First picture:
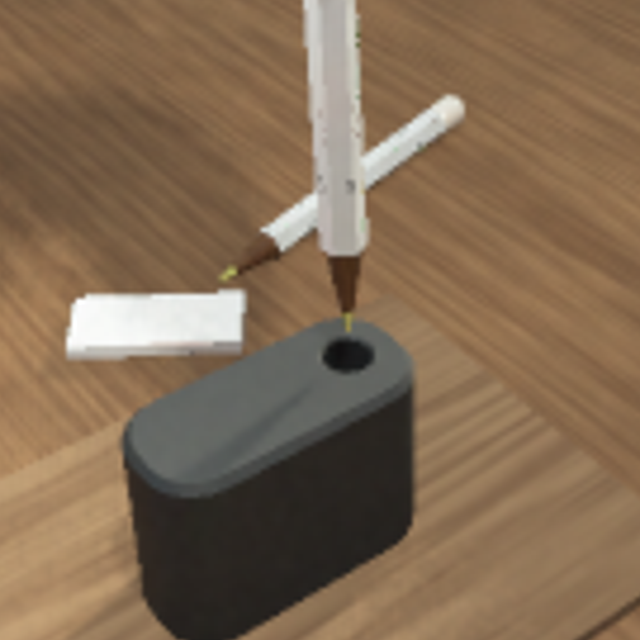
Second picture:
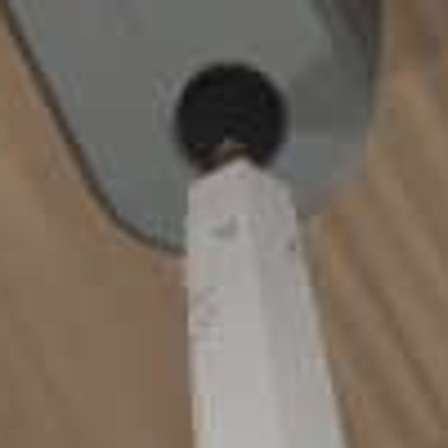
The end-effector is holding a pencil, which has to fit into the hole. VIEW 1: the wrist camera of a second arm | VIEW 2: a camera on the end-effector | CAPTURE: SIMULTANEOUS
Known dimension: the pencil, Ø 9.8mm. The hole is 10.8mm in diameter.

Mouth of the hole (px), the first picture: [347, 354]
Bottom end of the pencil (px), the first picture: [348, 330]
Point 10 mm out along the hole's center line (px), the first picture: [346, 318]
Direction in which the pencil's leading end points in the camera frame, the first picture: [0.04, 0.89, 0.44]
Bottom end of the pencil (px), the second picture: [228, 144]
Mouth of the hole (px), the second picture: [227, 121]
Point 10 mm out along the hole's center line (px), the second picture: [216, 153]
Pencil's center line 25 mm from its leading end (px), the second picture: [239, 235]
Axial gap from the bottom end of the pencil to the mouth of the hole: 6.1 mm
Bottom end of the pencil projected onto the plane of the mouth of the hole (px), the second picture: [234, 125]
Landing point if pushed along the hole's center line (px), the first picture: [348, 352]

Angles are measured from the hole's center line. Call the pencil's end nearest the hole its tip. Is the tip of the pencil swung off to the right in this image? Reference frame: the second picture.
No.

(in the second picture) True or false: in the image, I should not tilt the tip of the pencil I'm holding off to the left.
True

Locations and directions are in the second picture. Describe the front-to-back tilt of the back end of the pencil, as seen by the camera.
Leaning toward the camera

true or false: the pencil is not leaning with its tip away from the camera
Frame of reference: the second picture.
false

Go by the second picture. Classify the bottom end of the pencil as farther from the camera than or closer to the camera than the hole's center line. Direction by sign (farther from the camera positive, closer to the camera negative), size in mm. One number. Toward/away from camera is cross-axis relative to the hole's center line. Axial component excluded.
0.2
